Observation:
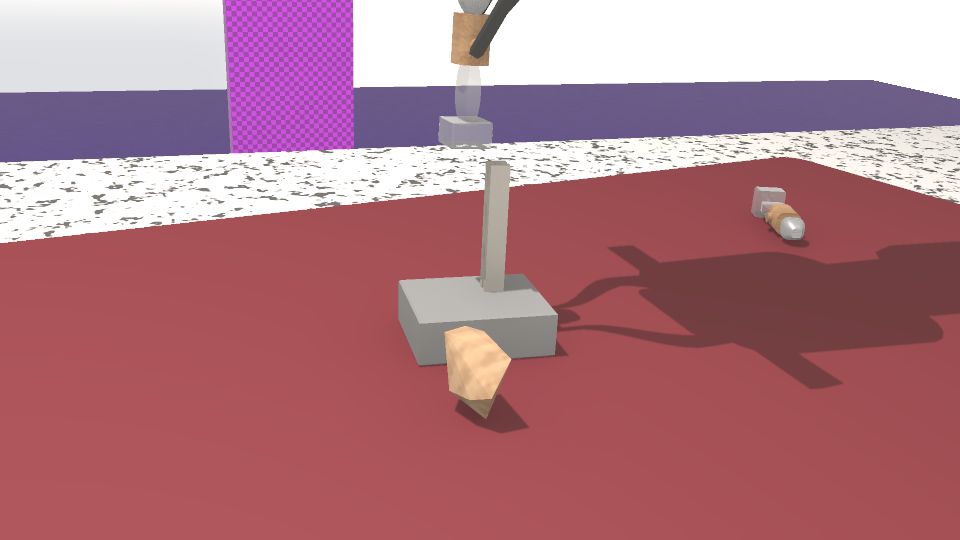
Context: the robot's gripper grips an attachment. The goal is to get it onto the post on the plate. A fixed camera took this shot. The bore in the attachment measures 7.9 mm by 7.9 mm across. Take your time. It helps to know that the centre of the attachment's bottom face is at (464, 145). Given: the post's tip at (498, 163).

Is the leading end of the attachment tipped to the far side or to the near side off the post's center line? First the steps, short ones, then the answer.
If it were straight, the attachment would be seen about 77° from end-on
It's seen about 80° from end-on
Its top leans 80 - 77 = 3° to the far side, so its leading end points to the near side
Answer: near side

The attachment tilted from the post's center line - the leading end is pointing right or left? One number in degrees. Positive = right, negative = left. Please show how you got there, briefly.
Leading end at (464, 145)
30 mm back along its center line: (469, 62)
If it were straight, that would be at (467, 62)
The difference has a component of 1.9 px right
At about 2.78 px/mm, that's 1.9 / 2.78 = 0.7 mm
Its top leans asin(0.7 / 30) = 1° that way, so its leading end points left
Answer: -1

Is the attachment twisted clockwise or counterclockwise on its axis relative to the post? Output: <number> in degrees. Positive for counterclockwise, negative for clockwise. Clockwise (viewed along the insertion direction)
6

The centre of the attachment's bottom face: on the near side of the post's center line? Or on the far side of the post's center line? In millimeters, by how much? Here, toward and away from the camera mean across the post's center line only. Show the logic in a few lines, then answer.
Leading end at (464, 145), post at (498, 163)
Gap along the axis ≈ 6.2 mm
Pushed straight on, it lands at (463, 161)
Its miss has a component of 0.1 px to the near side
Scale that way ≈ 0.64 px/mm
Offset = 0.1 / 0.64 = 0.2 mm
Answer: near side, 0.2 mm

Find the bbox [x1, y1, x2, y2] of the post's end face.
[485, 160, 510, 165]

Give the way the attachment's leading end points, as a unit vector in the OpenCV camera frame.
[-0.07, 0.95, 0.31]

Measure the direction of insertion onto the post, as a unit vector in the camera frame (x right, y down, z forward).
[-0.04, 0.94, 0.35]

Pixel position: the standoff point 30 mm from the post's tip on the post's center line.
(502, 81)

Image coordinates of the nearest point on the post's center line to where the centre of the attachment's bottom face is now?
(499, 146)
